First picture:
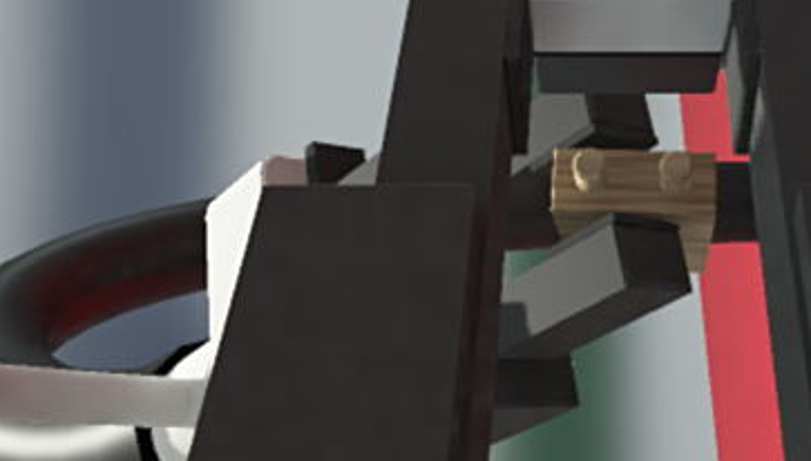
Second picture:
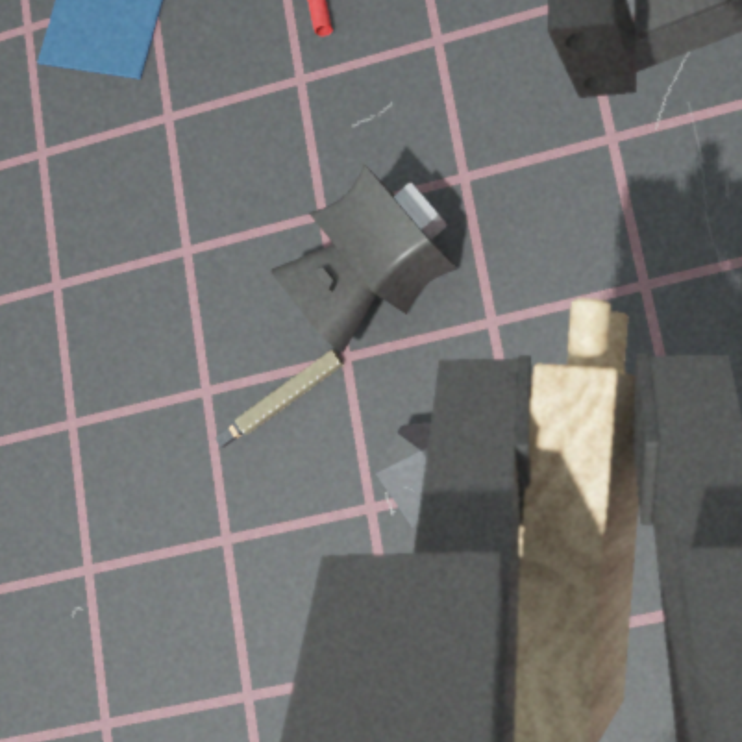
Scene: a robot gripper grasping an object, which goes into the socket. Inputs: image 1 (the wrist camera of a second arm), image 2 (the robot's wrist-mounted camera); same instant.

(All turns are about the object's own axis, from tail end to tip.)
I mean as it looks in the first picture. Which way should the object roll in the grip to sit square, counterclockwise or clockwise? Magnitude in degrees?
14° counterclockwise

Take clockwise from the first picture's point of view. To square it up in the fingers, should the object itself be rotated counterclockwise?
yes
